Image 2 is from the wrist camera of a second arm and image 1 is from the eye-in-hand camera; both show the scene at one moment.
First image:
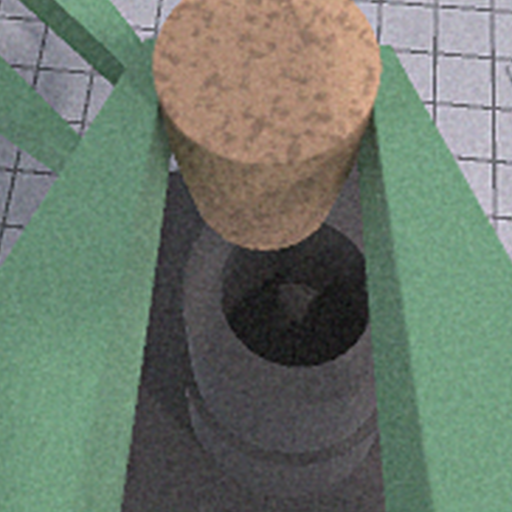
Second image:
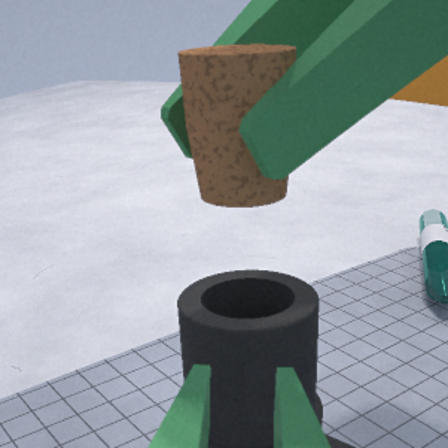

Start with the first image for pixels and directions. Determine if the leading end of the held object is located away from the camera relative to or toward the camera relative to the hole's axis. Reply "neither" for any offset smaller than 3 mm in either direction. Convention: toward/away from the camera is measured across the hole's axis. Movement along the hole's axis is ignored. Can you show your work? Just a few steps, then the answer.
The first image: bottom at (263, 181), hole at (296, 289)
The second image: bottom at (243, 194), hole at (247, 297)
Let g be the gap along the axis, d the offset away from the first image's camera, and s the offset to the right in the first image
s ≈ -5.7 mm
In the first image it looks 13.1 mm out along the axis: 0.32 g + 0.95 d + 0.05 s = 13.1
In the second image it looks 22.4 mm out along the axis: 0.9 g - 0.27 d + 0.34 s = 22.4
Solving: g = 28.4 mm, d = 4.5 mm
So: Away
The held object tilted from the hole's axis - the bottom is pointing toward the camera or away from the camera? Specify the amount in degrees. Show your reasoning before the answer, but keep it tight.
If it were straight, the held object would be seen about 24° from end-on
It's seen about 24° from end-on
Its rear end leans 24 - 24 = 0°
So: 0°
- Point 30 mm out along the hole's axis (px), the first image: (305, 214)
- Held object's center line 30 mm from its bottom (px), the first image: (266, 68)
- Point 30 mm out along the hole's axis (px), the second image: (243, 178)
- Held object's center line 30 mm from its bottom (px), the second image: (237, 57)
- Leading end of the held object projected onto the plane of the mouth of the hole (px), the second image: (247, 310)
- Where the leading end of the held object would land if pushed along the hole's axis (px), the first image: (261, 256)
